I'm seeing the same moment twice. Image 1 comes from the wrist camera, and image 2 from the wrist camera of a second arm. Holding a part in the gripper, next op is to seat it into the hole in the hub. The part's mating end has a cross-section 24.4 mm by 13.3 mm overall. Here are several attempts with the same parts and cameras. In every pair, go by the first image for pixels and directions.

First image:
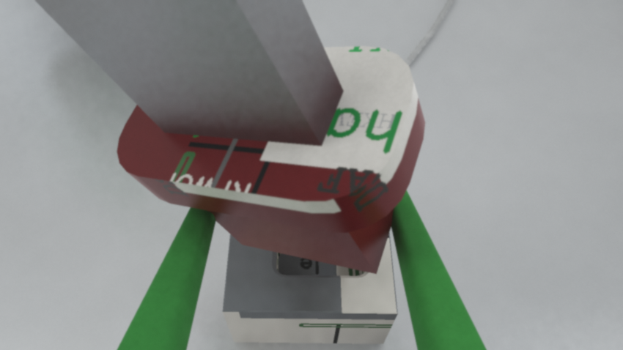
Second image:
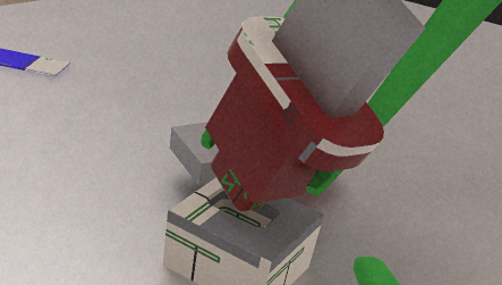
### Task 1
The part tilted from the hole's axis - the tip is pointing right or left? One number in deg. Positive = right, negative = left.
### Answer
22
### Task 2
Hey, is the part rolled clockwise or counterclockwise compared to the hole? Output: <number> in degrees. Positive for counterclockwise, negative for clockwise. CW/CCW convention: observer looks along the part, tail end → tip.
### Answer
-21
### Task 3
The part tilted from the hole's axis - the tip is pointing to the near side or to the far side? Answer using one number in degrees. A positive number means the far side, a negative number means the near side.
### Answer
4
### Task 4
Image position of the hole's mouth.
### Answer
(321, 251)

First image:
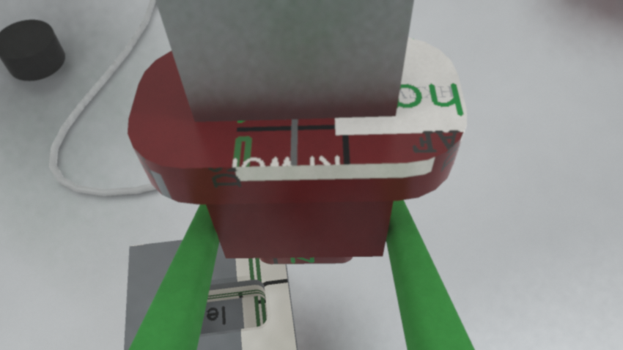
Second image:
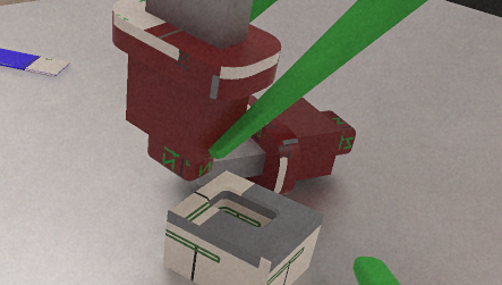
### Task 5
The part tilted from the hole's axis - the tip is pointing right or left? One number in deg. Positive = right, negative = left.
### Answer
2
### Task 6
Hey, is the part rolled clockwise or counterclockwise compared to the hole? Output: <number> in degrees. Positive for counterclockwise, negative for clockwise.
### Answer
-8
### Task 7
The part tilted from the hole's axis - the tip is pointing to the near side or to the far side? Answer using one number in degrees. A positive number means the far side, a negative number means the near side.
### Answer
-3
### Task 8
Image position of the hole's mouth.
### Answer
(220, 305)

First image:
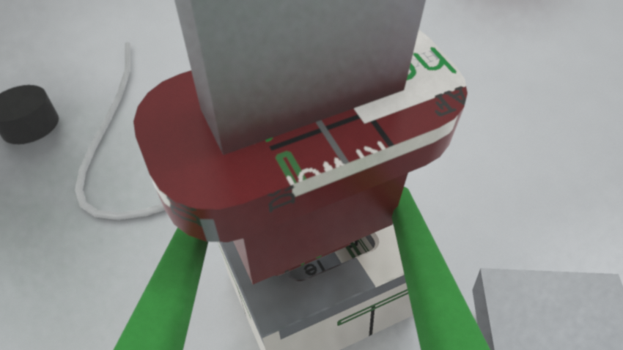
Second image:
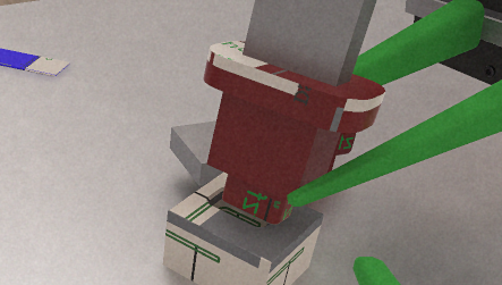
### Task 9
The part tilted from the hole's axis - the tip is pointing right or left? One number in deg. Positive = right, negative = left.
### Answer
-3
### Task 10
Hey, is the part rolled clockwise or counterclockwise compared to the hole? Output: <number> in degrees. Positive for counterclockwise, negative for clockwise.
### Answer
0
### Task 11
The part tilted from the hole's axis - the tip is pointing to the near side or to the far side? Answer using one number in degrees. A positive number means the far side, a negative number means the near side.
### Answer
8
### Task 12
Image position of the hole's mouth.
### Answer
(326, 243)

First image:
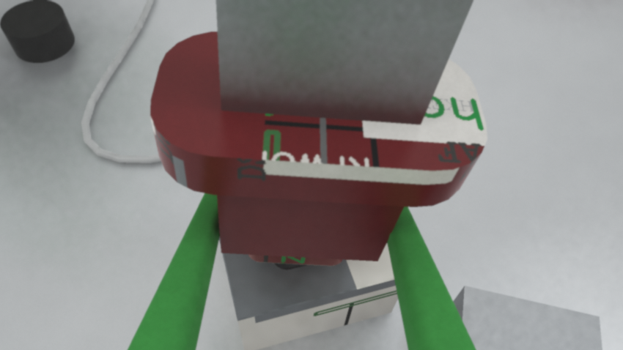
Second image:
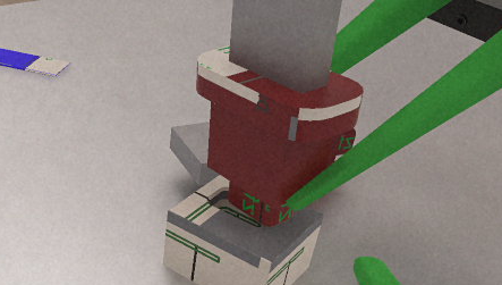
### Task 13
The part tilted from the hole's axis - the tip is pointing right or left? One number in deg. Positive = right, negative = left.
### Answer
-4
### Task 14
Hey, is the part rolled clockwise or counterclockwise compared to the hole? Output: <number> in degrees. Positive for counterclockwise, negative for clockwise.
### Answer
-17
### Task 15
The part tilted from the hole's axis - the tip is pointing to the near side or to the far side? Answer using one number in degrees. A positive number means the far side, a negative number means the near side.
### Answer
-2
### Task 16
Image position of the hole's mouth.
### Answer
(317, 234)

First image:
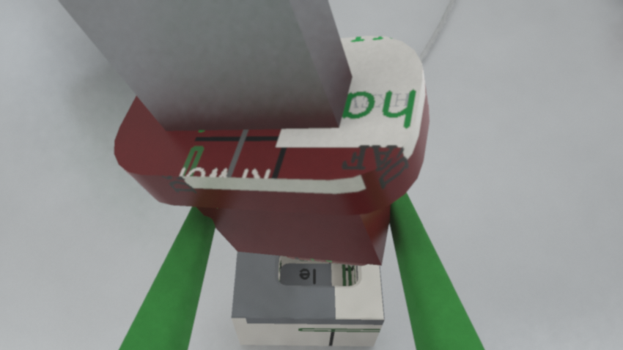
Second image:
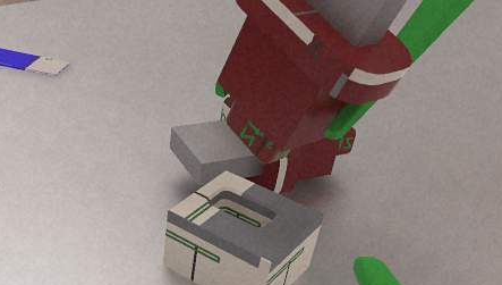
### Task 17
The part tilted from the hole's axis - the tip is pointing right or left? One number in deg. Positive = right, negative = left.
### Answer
18
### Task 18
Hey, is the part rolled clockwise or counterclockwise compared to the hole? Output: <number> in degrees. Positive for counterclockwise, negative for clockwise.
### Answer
-14
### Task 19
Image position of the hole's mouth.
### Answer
(317, 264)

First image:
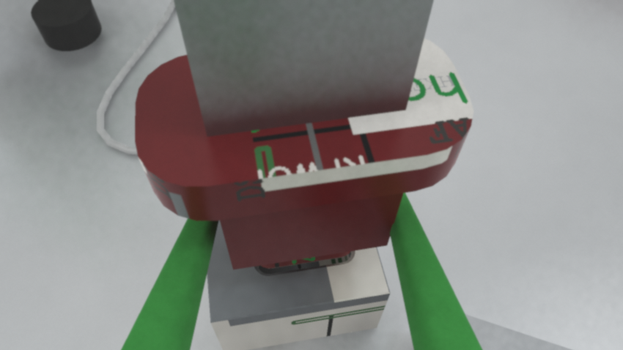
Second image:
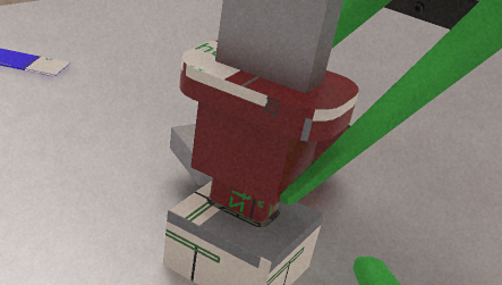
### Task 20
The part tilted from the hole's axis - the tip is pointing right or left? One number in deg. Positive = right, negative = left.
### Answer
0
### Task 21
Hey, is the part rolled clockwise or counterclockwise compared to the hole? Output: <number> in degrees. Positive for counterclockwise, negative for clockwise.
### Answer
0
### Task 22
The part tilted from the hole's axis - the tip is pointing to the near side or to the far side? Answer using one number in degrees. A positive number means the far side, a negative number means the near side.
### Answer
0
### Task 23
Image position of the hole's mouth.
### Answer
(302, 243)
